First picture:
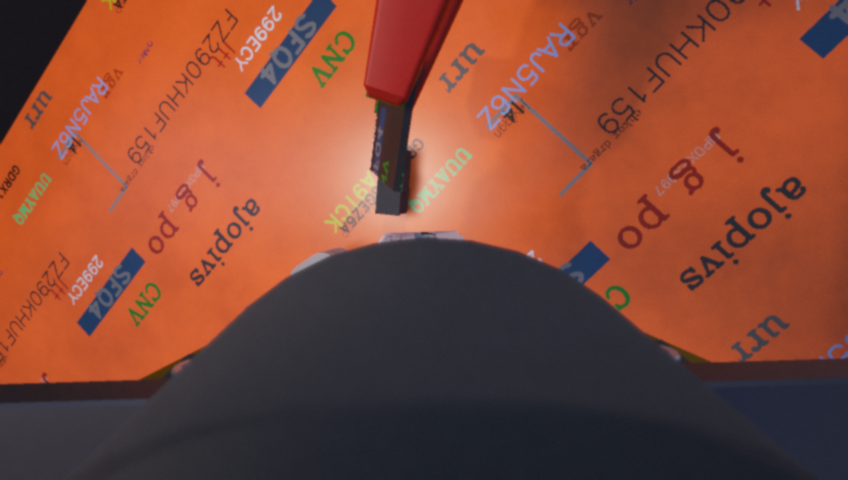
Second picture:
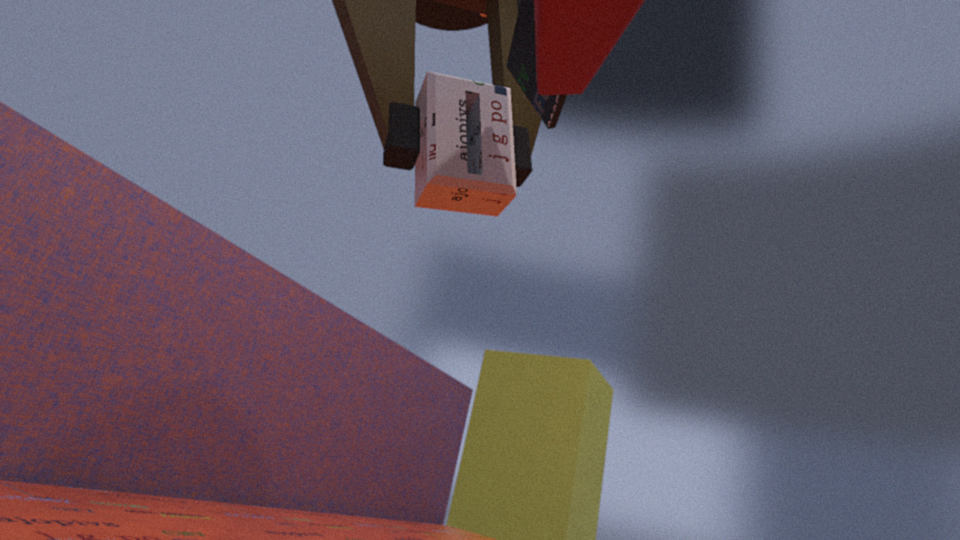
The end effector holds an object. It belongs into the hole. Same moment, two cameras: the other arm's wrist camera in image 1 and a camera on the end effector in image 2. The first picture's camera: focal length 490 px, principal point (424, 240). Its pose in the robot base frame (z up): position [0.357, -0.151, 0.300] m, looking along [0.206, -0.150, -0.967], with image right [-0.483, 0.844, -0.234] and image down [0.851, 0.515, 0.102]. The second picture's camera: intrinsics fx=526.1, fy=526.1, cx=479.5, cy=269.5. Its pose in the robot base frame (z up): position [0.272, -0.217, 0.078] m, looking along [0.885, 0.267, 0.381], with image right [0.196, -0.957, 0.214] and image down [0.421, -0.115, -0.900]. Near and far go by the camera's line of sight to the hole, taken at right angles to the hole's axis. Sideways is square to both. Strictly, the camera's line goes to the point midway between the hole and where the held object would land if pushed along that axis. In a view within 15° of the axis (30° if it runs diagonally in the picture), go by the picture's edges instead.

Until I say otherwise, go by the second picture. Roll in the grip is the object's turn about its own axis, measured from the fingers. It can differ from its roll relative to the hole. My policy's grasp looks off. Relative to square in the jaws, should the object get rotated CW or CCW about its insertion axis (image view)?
CW
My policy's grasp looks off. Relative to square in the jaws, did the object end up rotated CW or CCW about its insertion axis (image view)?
CCW
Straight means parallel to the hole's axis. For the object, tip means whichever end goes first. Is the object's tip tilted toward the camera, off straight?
Yes.
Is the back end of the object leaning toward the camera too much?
No
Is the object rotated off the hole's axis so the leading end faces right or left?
right
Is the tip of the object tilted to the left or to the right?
The tip is tilted to the right.
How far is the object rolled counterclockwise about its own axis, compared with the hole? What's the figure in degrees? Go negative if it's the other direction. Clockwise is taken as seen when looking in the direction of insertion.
+20
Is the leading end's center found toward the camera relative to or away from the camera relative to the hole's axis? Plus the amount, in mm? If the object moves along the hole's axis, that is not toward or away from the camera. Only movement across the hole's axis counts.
away, 7.0 mm
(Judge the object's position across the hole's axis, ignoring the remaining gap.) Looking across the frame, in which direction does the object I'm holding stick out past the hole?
To the right.
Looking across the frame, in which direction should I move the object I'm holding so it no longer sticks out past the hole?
To the left.
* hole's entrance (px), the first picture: (422, 236)
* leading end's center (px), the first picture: (384, 180)
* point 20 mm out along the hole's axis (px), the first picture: (419, 164)
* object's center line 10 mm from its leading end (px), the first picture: (388, 143)
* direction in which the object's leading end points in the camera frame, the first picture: [-0.16, 0.94, 0.31]
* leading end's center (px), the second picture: (529, 96)
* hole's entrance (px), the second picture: (473, 131)
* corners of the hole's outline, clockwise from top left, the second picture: (465, 90), (479, 93), (482, 175), (467, 173)
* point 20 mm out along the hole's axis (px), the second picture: (500, 87)
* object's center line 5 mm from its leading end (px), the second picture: (534, 80)
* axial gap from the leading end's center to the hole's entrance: 15.9 mm
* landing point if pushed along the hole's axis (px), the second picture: (506, 130)
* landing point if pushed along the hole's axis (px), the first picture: (386, 238)
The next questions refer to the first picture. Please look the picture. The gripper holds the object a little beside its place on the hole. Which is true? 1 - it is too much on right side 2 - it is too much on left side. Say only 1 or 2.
2
